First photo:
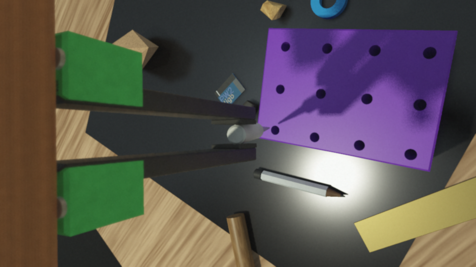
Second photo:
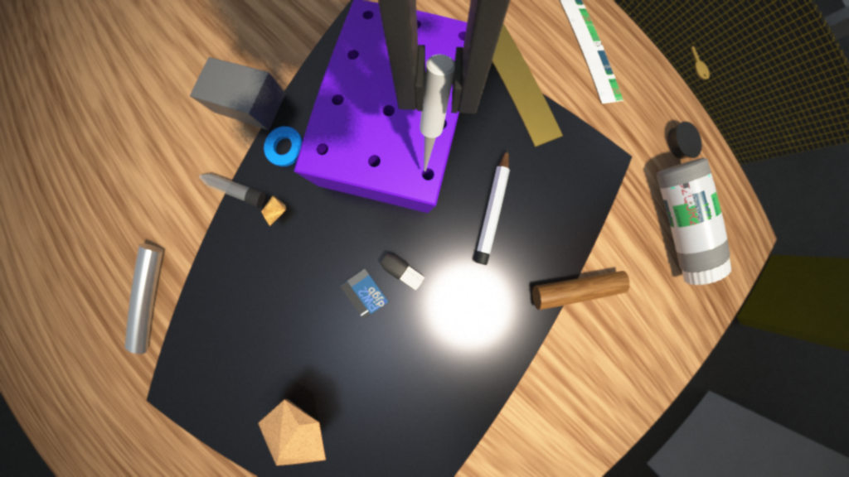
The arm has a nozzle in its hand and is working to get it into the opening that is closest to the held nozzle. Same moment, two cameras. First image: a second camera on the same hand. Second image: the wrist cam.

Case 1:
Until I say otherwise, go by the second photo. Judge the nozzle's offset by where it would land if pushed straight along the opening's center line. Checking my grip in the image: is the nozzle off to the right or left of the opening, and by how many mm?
Left, 2.6 mm
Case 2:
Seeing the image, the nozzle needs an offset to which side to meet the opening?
The right
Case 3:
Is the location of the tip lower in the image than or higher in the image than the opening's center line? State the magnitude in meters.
0.0004 m higher
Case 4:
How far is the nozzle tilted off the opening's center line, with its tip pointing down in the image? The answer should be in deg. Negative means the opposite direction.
+15
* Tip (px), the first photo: (269, 127)
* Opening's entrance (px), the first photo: (275, 130)
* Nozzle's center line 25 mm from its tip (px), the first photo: (262, 129)
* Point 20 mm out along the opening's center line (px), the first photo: (263, 132)
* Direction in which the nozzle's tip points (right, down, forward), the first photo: [0.28, -0.06, 0.96]
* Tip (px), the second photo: (424, 170)
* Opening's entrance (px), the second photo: (428, 174)
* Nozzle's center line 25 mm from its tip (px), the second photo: (428, 149)
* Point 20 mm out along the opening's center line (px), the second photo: (430, 168)
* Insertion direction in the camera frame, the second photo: [-0.06, 0.00, 1.00]
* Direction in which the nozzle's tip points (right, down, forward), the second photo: [-0.06, 0.25, 0.97]
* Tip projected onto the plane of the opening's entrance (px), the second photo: (423, 173)
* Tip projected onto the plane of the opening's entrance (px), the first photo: (275, 127)
